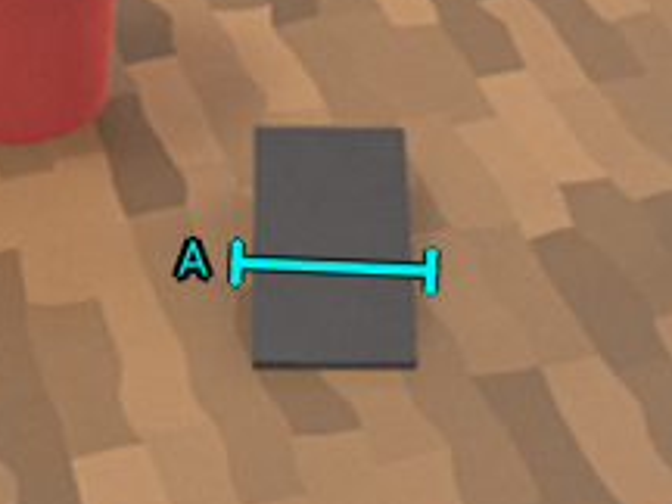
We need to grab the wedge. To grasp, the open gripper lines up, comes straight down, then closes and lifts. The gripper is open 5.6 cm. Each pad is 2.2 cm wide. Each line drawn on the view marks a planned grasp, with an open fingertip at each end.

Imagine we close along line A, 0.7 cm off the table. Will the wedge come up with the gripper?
Yes.
